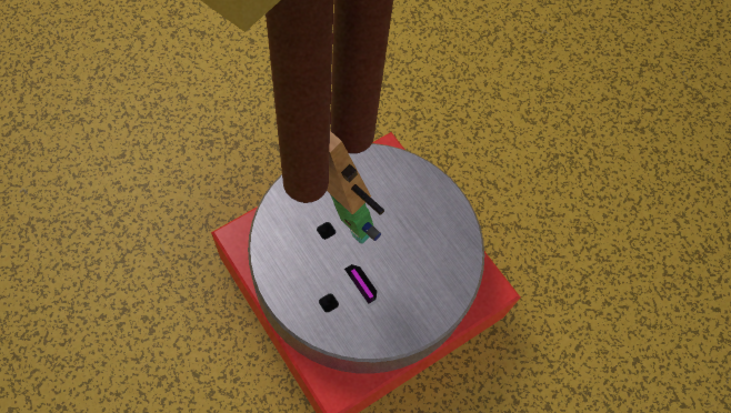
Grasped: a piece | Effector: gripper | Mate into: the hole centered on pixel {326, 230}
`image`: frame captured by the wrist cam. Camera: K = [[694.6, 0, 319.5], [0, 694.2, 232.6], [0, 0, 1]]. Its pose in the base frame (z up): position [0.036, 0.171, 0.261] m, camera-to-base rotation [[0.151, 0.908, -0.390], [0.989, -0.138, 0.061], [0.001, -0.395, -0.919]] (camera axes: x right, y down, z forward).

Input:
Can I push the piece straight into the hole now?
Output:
No. Tilt the piece's rear end 8.9 degrees to the right and 7.2 degrees further from the camera, pivoting on its bottom. Roll it 11.4 degrees clockwise, as seen from its rear end. Move the piece 11 mm to the left and 12 mm further from the camera. Then push it straight in.
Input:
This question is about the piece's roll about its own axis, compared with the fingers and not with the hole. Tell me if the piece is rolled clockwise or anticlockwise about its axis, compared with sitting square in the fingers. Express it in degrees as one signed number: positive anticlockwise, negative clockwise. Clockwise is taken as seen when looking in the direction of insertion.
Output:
-6.1
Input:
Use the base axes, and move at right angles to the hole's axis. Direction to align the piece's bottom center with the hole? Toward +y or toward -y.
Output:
-y
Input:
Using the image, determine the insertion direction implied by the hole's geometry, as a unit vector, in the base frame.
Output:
[0.00, 0.00, -1.00]
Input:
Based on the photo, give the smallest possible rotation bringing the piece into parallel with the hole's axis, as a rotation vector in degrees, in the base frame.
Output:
[-10, -5, 0]
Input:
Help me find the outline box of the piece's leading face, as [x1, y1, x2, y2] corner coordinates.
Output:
[351, 224, 372, 245]
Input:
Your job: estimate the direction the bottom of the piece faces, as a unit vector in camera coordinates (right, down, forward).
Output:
[0.16, 0.29, 0.94]
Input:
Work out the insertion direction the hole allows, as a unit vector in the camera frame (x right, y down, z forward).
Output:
[0.00, 0.39, 0.92]
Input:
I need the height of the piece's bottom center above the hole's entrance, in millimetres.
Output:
27 mm
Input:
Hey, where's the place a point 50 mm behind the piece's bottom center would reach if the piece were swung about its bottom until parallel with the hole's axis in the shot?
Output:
[374, 149]
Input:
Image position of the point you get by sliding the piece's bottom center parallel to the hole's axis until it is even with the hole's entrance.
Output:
[357, 266]
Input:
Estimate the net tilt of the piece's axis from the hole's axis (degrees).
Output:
11.4 degrees
